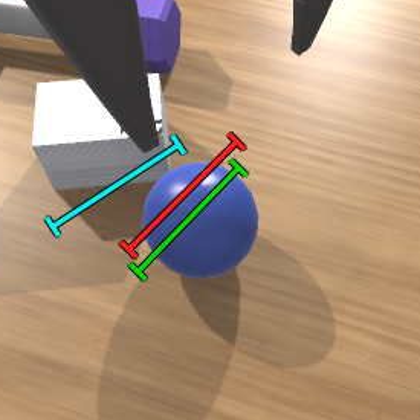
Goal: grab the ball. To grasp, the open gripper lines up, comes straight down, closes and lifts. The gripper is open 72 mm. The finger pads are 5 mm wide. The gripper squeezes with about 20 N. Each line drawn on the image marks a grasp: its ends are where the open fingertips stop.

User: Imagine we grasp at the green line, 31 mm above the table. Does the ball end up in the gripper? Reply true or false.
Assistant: true
